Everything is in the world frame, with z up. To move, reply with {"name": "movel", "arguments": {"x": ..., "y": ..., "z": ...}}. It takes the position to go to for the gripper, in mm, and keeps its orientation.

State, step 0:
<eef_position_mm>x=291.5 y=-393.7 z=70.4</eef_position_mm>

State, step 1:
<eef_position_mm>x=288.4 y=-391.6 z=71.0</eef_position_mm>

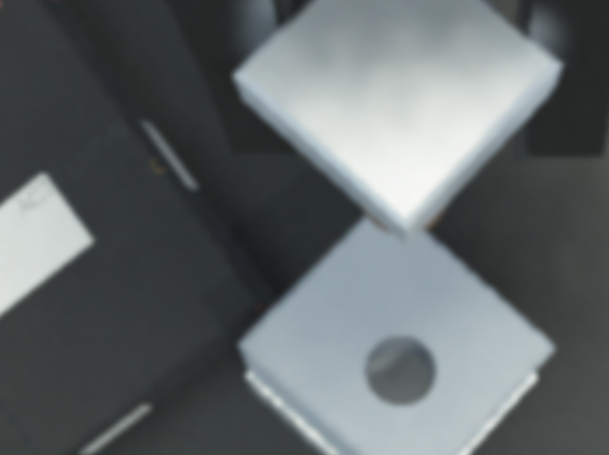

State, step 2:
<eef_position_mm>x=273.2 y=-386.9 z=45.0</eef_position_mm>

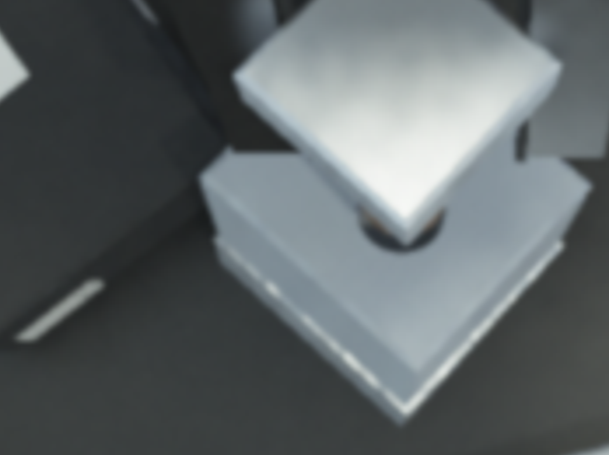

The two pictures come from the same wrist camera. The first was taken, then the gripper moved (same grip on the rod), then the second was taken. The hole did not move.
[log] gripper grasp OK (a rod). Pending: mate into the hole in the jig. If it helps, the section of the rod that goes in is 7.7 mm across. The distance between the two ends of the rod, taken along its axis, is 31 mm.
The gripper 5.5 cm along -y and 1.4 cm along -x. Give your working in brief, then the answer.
Now at x=273.2 y=-386.9 z=45.0
Move by x=-14.0 y=-55.0 z=0.0
x: 273.2 - 14.0 = 259.2
y: -386.9 - 55.0 = -441.9
z: 45.0 + 0.0 = 45.0
Final answer: {"name": "movel", "arguments": {"x": 259.2, "y": -441.9, "z": 45.0}}
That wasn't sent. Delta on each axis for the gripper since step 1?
x=-15.2 y=4.7 z=-26.0
